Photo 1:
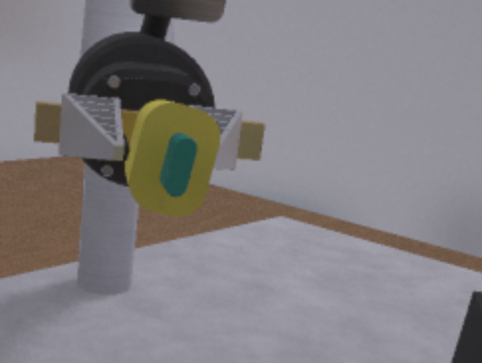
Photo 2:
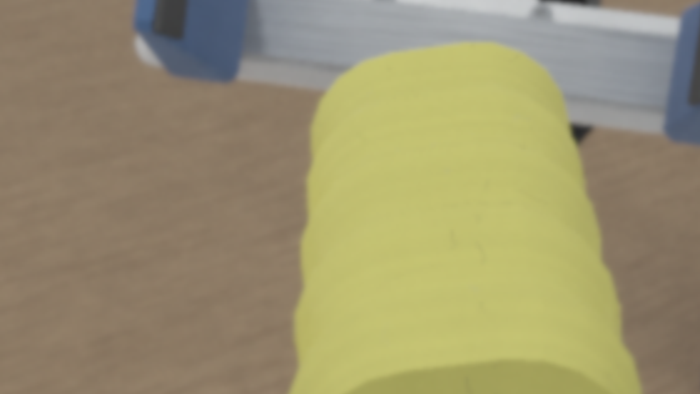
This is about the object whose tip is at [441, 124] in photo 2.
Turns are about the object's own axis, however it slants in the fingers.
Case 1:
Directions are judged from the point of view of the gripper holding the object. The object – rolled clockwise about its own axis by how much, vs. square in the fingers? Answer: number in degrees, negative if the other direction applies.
-10

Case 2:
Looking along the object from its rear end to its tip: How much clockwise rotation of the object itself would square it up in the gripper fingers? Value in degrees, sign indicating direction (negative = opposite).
10
